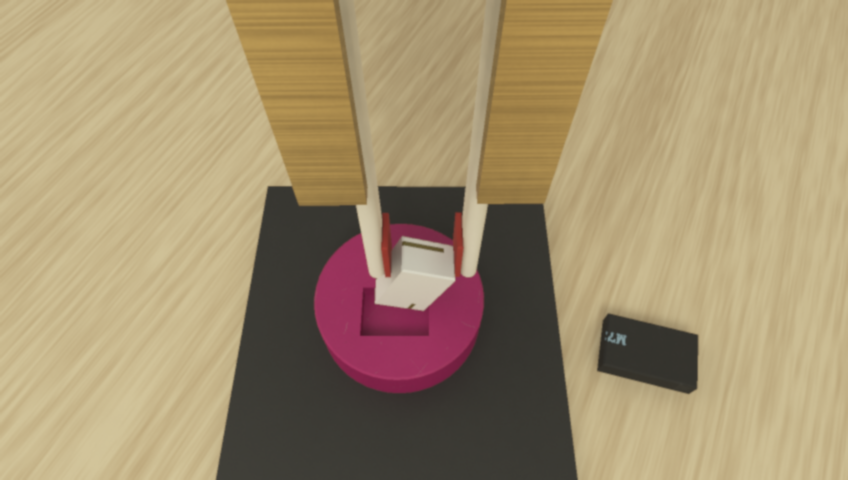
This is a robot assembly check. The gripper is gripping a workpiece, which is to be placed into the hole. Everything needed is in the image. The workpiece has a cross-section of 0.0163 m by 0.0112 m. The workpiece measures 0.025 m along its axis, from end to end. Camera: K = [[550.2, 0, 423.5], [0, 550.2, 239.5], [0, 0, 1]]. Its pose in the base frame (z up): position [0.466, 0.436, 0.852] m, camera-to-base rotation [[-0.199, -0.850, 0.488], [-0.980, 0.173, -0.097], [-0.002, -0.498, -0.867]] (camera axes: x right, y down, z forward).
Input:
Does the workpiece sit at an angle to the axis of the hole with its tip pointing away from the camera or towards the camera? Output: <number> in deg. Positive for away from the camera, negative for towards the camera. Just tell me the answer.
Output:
3
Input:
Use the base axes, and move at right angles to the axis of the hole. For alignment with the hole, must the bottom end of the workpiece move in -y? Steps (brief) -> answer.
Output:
Move right ≈ -2.0 mm, along [-0.08, -1.00, 0.00]
Move away from the camera ≈ -4.0 mm, along [1.00, -0.08, 0.00]
y: -2.0 × -1.0 + -4.0 × -0.08 = 2.3 mm
Answer: No
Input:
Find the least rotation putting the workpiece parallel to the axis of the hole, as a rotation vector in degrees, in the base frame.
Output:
[-22, 5, 0]
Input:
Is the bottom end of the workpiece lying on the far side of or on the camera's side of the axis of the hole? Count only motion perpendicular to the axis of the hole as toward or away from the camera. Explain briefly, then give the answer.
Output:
Tip at [399, 291], hole at [395, 311]
Gap along the axis ≈ 6.2 mm
Pushed straight in, it lands at [400, 299]
Its miss has a component of 11.3 px away from the camera
Scale that way ≈ 2.8 px/mm
Offset = 11.3 / 2.8 = 4.0 mm
Answer: Far side
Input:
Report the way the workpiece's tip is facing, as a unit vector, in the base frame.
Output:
[0.08, 0.37, -0.93]
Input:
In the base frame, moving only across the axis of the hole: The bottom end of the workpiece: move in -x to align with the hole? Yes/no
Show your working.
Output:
Move right ≈ -2.0 mm, along [-0.08, -1.00, 0.00]
Move away from the camera ≈ -4.0 mm, along [1.00, -0.08, 0.00]
x: -2.0 × -0.08 + -4.0 × 1.0 = -3.8 mm
Answer: Yes
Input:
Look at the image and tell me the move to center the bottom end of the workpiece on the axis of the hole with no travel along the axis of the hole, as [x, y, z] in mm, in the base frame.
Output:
[-3.9, 2.3, 0.0]
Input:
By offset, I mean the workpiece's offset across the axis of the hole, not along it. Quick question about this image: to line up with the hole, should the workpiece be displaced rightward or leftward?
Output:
It should be displaced leftward.
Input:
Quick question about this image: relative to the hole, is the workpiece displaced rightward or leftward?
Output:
It's displaced rightward.
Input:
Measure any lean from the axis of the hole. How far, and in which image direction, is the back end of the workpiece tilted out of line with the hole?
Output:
22° to the right
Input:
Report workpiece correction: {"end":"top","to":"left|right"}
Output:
{"end":"top","to":"left"}
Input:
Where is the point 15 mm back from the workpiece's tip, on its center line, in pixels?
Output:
[416, 272]
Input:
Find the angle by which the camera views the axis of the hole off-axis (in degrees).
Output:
23
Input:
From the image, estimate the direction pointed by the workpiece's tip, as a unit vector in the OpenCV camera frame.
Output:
[-0.37, 0.46, 0.81]
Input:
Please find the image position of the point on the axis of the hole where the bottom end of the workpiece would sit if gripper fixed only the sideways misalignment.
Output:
[394, 303]
